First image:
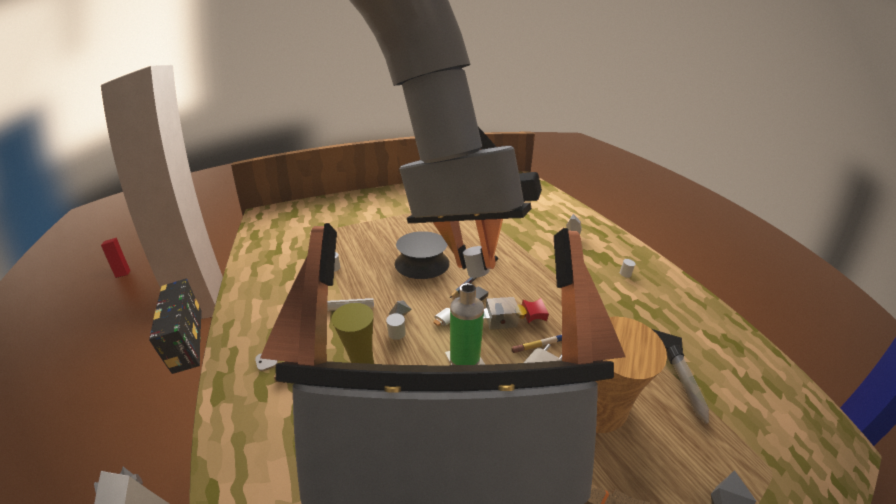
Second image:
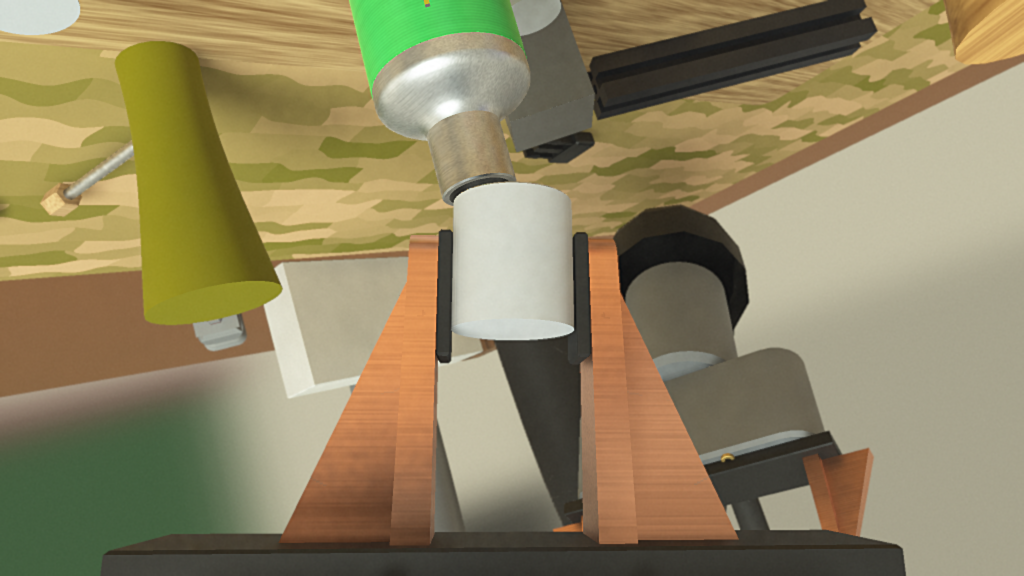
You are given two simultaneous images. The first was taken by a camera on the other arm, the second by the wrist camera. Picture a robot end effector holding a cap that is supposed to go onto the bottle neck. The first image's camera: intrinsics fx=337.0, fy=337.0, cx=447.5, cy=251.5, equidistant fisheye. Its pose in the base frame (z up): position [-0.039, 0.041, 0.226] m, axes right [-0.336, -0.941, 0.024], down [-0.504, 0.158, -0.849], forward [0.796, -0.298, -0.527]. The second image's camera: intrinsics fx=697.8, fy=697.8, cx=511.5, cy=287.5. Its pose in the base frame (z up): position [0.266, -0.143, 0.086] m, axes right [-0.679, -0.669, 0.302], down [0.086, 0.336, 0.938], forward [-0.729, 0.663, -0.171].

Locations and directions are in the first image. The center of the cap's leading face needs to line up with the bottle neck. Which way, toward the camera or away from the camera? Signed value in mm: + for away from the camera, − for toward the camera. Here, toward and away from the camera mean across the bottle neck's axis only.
-11.9
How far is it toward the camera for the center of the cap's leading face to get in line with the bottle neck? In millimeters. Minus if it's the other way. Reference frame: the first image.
+11.9
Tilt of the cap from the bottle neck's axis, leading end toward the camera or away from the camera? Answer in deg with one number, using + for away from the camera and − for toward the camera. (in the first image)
-6
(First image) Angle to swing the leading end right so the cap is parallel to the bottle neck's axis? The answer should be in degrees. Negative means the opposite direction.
-14
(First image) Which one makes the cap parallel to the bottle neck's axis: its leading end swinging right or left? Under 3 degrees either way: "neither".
left
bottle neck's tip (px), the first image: [467, 287]
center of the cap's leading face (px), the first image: [478, 272]
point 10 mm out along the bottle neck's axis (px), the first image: [468, 278]
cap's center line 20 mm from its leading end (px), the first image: [474, 252]
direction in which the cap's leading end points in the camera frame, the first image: [0.22, 0.91, 0.35]
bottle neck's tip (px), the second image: [479, 191]
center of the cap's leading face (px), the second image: [512, 203]
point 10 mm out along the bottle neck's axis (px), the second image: [492, 240]
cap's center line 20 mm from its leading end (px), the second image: [512, 321]
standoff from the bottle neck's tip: 8.9 mm
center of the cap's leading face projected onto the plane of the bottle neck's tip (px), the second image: [499, 155]
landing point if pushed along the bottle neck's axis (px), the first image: [478, 281]
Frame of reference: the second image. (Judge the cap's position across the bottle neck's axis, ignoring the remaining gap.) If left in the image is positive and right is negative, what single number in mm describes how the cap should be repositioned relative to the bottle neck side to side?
+5.0 mm
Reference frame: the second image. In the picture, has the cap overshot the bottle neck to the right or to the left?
It has overshot to the right.
